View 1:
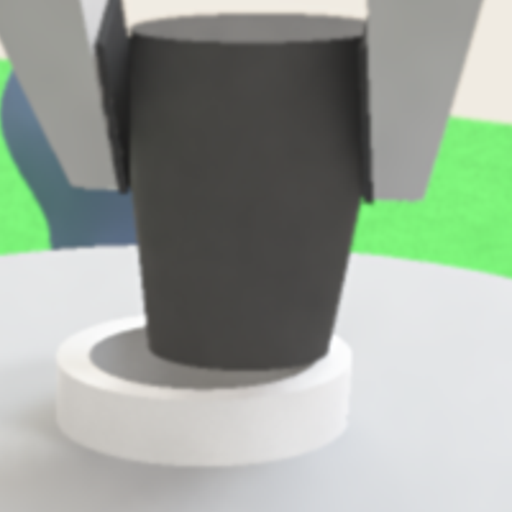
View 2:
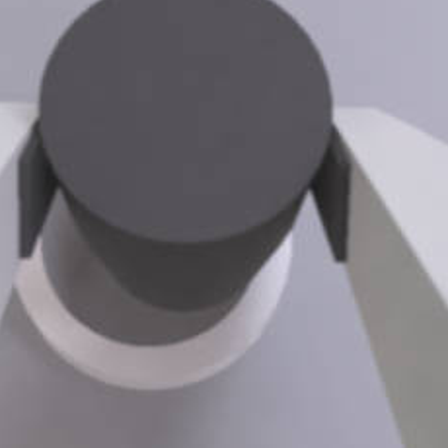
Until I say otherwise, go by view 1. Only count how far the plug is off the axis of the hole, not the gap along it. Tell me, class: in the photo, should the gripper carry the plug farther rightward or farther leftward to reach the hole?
It should carry it farther leftward.
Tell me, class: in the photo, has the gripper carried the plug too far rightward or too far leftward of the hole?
It has carried it too far rightward.
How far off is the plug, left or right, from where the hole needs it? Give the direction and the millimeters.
5.0 mm right
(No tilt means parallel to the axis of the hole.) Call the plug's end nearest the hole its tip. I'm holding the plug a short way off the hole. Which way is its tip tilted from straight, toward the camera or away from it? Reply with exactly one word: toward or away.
toward
